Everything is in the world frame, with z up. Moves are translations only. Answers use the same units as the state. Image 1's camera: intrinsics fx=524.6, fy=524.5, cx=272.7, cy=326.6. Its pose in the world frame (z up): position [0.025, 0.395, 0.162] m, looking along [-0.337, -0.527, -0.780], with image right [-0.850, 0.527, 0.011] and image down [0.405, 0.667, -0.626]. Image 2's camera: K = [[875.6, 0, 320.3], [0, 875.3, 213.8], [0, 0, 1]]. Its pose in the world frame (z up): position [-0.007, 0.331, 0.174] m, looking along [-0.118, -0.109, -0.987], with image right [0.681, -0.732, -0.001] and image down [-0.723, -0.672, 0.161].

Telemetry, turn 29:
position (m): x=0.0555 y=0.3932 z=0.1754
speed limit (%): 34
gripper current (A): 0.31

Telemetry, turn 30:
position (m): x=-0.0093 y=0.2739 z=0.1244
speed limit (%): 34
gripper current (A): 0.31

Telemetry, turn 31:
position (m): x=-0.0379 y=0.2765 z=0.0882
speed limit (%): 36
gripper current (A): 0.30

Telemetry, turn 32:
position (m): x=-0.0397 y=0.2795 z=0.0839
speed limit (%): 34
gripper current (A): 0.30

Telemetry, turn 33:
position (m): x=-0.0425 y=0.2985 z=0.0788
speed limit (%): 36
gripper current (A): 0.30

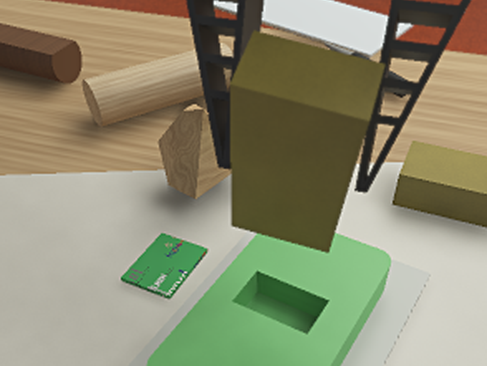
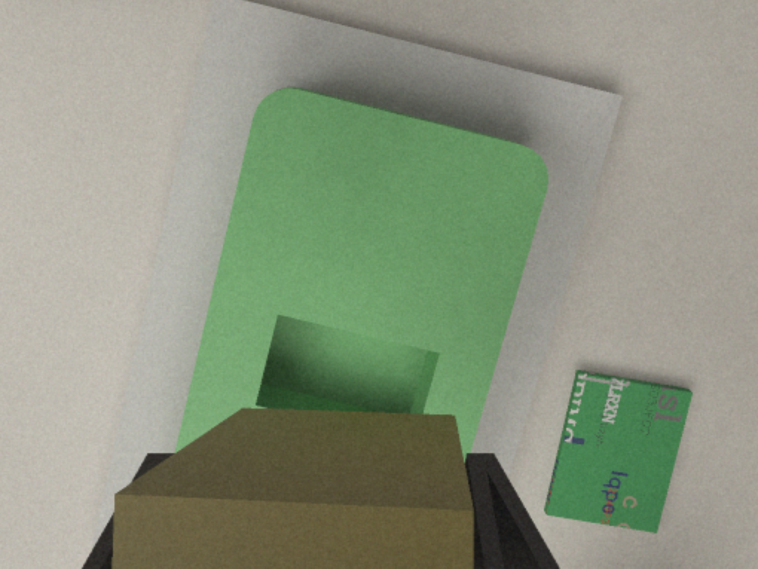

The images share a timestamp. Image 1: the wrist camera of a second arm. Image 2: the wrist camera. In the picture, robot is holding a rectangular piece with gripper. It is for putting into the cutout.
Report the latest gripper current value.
0.30 A
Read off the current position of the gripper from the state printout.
x=-0.0425 y=0.2985 z=0.0788
